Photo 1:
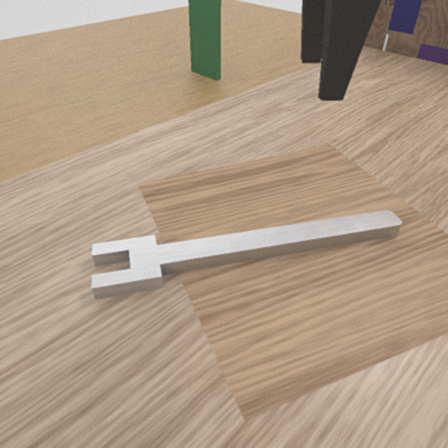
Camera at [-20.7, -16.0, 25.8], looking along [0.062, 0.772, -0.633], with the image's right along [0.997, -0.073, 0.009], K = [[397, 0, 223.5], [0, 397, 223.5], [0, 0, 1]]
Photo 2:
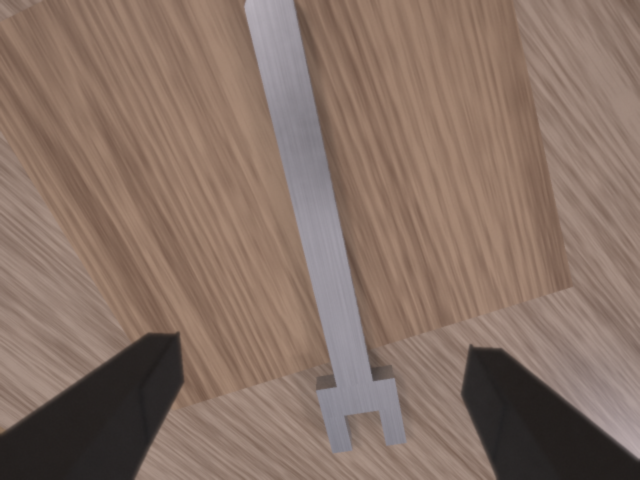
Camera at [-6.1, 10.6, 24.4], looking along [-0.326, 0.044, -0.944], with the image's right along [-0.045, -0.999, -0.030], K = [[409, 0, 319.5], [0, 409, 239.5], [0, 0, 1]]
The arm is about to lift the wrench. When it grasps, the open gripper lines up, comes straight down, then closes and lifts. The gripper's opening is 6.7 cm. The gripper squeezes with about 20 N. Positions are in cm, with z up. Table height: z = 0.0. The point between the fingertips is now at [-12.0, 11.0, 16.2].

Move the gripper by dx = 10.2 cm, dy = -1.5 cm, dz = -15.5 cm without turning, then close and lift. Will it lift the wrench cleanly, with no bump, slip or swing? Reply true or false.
false
